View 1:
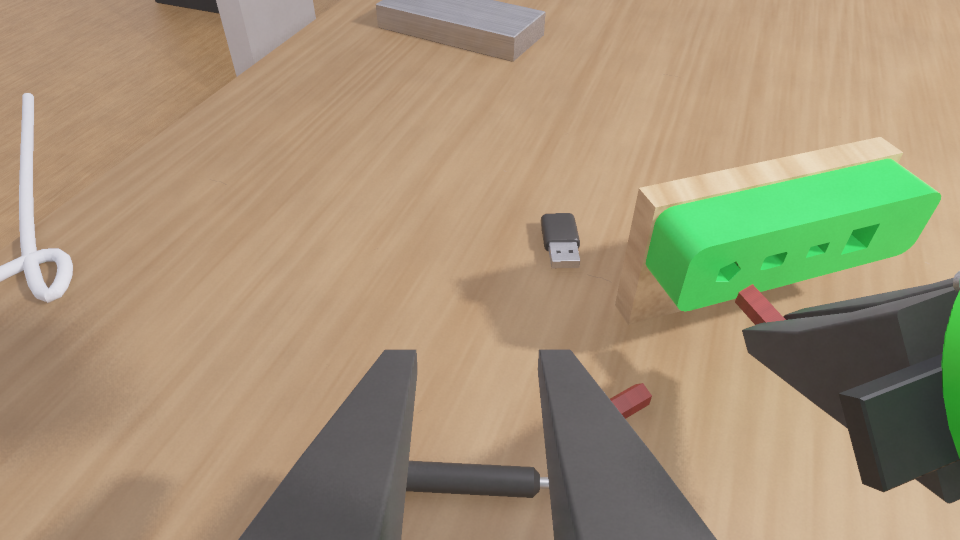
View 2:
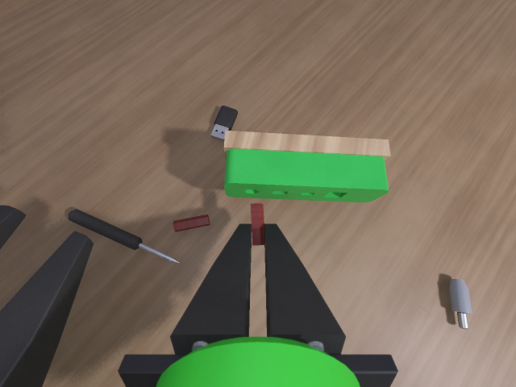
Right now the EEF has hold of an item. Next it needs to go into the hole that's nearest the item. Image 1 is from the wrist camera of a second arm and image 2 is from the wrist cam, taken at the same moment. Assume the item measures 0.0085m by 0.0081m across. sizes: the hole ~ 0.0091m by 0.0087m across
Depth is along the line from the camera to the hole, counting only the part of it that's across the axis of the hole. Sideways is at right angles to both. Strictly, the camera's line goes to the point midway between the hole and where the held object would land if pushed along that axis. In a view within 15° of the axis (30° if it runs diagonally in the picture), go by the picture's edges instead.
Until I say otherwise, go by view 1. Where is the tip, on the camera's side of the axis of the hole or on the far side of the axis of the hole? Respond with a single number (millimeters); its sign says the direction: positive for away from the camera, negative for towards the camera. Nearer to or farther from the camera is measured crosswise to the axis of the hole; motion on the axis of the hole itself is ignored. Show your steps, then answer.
View 1: tip at (745, 293), hole at (728, 272)
View 2: tip at (256, 204), hole at (252, 191)
Let g be the gap along the axis, d the offset away from view 1's camera, and s the offset to the right in view 1
s ≈ -0.3 mm
In view 1 it looks 8.7 mm out along the axis: 0.85 g + 0.53 d = 8.7
In view 2 it looks 2.9 mm across the axis (right is positive): 0.62 d + 0.78 s = 2.9
Solving: g = 7.1 mm, d = 5.1 mm
Answer: +5.1
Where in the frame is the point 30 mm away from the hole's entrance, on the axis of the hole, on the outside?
(785, 337)
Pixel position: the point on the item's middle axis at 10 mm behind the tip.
(765, 315)
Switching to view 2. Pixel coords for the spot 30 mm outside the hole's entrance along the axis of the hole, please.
(250, 239)
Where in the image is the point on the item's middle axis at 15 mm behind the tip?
(257, 227)
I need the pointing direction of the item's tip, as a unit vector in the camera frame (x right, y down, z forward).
[-0.05, -0.97, 0.22]
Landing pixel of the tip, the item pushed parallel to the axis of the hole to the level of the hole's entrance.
(256, 193)
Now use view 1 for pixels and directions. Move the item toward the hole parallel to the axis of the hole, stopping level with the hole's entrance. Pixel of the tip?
(733, 279)
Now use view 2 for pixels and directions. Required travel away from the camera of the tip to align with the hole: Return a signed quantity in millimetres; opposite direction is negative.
-4.1
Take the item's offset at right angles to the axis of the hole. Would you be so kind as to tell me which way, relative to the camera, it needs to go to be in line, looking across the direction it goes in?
Toward the camera
